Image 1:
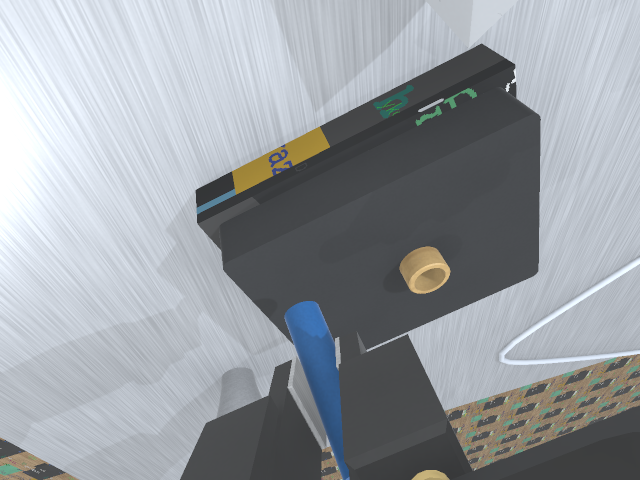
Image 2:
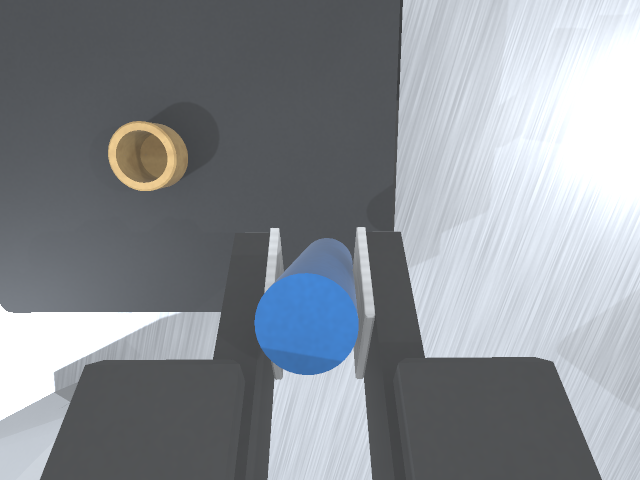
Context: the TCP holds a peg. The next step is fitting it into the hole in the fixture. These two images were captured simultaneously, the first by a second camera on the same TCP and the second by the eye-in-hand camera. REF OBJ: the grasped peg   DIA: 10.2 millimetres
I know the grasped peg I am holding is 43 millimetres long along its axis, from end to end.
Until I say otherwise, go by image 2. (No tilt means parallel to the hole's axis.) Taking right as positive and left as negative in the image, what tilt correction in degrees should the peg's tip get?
-4°

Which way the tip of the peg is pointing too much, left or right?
It points too much to the right.

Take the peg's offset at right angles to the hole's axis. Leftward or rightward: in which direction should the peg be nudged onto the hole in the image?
Leftward

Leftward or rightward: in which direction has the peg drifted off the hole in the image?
Rightward

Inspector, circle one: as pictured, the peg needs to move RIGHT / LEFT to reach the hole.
Left

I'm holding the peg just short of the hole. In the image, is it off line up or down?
down

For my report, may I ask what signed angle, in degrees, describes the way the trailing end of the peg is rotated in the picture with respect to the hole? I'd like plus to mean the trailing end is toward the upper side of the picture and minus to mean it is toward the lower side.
+8°
